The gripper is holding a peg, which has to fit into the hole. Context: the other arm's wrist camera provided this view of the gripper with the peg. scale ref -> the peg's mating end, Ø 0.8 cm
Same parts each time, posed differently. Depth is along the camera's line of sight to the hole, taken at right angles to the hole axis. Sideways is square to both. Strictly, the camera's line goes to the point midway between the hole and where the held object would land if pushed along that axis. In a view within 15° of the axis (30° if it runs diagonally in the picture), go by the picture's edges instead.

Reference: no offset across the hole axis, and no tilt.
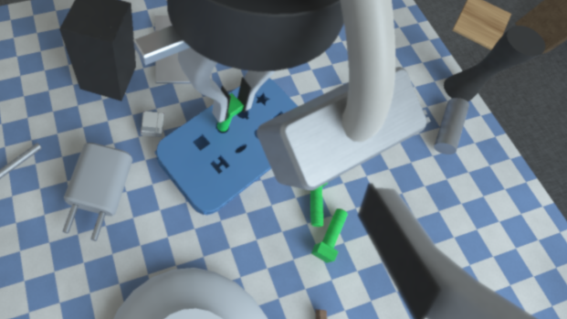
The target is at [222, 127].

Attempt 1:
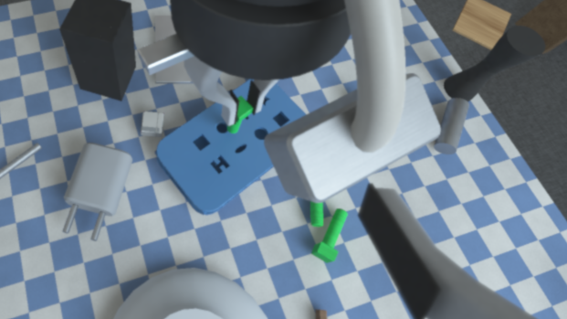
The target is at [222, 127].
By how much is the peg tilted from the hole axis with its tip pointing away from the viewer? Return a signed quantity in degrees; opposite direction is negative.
2

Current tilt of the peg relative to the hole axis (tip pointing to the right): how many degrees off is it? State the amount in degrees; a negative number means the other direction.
2
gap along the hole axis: 3.7 mm

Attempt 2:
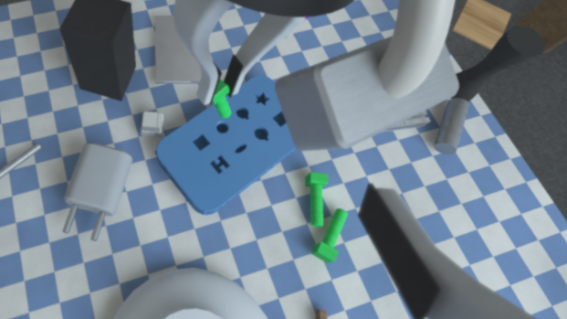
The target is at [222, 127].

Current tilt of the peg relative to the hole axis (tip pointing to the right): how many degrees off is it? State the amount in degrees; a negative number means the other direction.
19

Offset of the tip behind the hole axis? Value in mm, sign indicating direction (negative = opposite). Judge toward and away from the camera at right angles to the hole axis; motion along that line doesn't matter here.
-3.3
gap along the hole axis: 28.2 mm

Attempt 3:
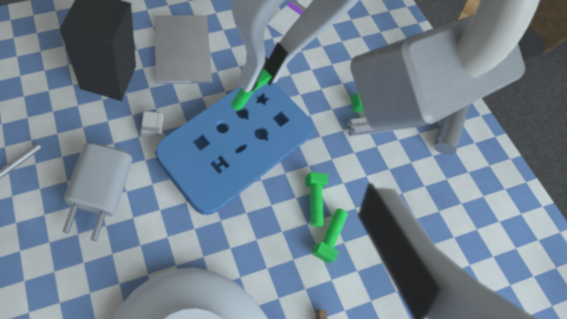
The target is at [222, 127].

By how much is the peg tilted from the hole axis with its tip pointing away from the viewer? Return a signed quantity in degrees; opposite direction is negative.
-9

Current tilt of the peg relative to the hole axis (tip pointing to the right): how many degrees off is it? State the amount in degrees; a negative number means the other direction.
-8

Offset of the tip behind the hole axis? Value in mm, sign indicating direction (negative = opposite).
3.9
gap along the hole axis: 30.3 mm

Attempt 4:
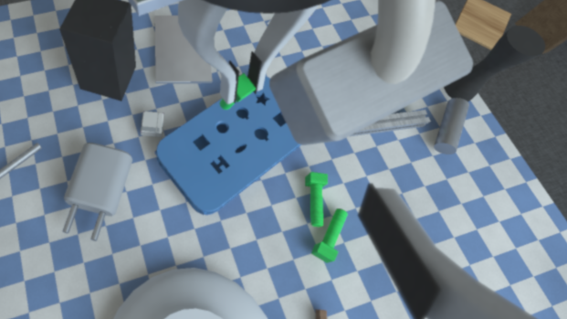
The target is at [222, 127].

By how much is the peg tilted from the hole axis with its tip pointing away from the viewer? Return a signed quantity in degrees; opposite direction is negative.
7

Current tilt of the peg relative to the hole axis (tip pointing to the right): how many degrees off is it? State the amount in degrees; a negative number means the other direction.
-10

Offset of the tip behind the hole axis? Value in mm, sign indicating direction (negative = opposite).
3.2
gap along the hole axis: 27.8 mm

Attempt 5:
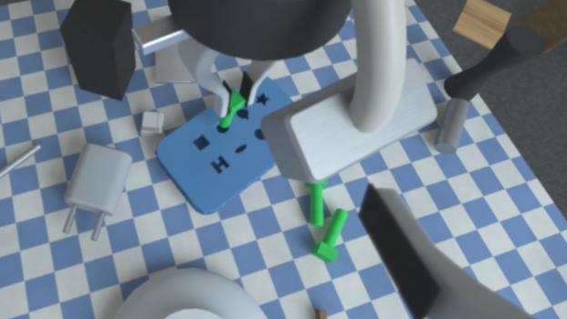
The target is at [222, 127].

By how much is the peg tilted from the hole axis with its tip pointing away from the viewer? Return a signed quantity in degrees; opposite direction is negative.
0

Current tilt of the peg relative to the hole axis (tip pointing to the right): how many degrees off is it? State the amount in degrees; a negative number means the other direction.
0

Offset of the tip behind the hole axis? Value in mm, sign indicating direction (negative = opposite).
0.0
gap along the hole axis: 7.9 mm

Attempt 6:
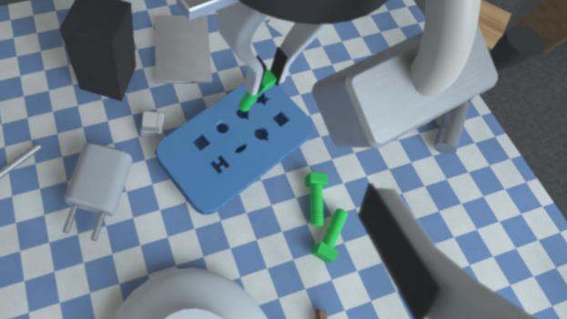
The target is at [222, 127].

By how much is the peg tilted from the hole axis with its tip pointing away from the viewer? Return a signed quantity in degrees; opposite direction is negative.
-10

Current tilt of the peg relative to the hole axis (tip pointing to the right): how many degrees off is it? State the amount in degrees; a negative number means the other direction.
-8

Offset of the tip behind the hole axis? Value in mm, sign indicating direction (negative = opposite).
10.8
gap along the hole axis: 19.9 mm
